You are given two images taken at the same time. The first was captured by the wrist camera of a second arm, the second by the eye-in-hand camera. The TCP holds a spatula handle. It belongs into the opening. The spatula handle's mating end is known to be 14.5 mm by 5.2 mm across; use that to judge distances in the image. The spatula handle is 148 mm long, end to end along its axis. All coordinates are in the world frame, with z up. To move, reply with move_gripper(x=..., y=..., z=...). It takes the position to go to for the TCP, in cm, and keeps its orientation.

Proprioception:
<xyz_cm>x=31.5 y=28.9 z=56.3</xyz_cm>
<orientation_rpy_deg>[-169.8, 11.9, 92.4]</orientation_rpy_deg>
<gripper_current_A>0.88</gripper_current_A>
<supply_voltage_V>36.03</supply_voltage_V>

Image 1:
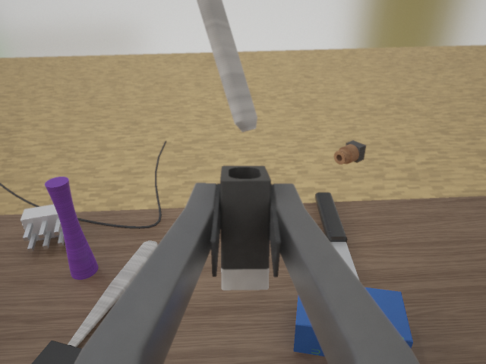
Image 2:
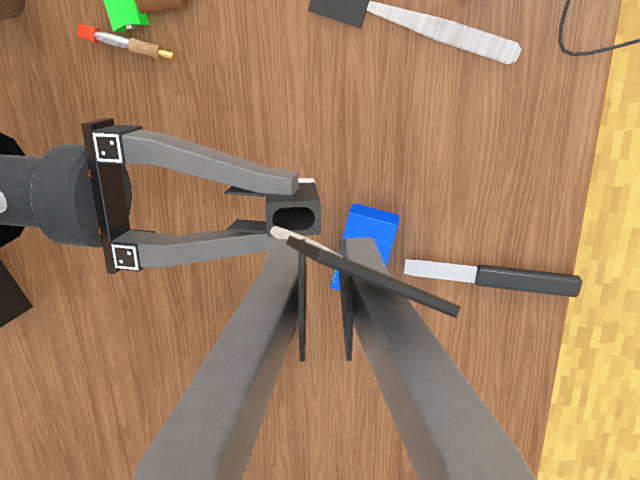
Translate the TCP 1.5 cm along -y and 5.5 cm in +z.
move_gripper(x=31.5, y=27.4, z=61.8)
